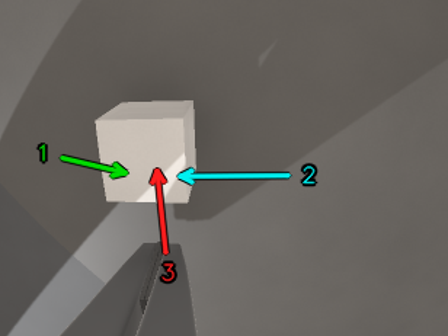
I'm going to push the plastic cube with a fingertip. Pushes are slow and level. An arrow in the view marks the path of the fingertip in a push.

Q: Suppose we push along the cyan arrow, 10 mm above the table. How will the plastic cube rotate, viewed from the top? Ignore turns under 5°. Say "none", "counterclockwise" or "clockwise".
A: clockwise
